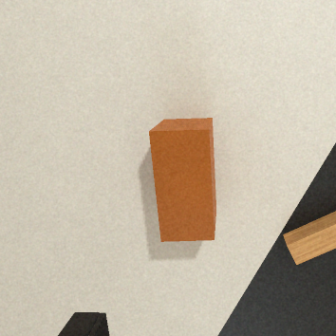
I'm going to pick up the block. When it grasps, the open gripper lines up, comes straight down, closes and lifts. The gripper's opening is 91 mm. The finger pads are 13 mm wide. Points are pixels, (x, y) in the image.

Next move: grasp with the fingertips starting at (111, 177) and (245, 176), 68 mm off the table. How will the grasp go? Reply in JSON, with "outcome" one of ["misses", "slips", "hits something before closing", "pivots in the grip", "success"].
{"outcome": "misses"}
